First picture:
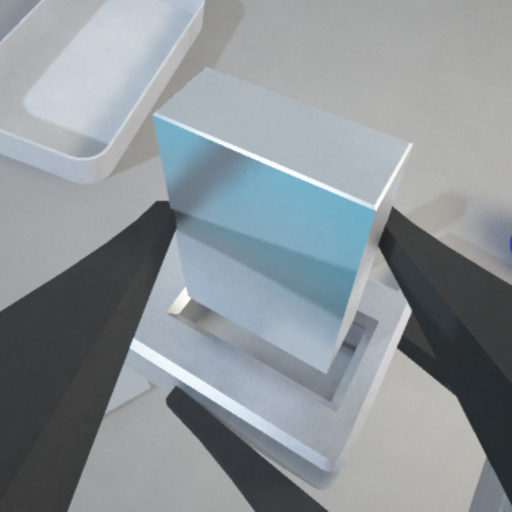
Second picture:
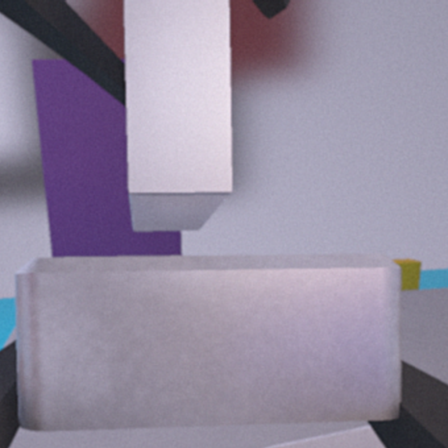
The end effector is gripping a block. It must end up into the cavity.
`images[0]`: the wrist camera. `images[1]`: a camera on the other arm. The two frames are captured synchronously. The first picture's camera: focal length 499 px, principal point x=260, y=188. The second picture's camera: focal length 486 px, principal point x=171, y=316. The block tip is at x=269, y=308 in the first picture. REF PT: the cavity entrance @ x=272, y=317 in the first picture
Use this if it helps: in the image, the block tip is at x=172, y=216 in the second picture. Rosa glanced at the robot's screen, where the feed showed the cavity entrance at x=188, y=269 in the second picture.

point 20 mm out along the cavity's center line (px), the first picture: x=275, y=271
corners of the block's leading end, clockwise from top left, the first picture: x=221, y=253, x=353, y=321, x=326, y=374, x=187, y=297
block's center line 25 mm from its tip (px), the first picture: x=273, y=242
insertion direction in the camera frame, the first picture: [-0.02, 0.66, 0.75]
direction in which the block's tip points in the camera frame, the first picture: [-0.01, 0.66, 0.75]
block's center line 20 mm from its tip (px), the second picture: x=169, y=91
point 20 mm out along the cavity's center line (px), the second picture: x=186, y=146
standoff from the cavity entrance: 8.6 mm
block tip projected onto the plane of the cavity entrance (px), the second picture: x=173, y=269
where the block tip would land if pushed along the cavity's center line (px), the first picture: x=268, y=326
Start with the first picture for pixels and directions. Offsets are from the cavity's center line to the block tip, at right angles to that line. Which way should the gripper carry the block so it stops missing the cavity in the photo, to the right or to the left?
It should carry it to the right.
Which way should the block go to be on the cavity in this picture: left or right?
right
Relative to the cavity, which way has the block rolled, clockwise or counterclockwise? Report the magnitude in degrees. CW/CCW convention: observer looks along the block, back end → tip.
0.0°
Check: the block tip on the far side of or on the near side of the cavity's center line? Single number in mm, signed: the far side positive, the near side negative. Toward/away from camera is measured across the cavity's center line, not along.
-2.5
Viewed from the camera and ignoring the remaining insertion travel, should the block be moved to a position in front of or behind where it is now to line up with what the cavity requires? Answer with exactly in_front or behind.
behind
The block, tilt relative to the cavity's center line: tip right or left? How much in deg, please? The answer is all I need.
right, 0.1°
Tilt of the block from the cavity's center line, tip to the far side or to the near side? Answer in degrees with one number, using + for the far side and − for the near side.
0.2
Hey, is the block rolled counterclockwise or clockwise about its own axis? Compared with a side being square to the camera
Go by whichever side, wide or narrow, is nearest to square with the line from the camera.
clockwise
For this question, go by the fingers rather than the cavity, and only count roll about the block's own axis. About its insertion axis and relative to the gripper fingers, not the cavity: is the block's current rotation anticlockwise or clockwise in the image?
clockwise
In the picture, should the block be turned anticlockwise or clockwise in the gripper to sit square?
anticlockwise
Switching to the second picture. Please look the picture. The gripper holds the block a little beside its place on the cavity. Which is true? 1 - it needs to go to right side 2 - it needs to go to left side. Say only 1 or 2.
1
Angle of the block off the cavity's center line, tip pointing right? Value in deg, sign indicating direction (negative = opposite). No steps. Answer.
0.2
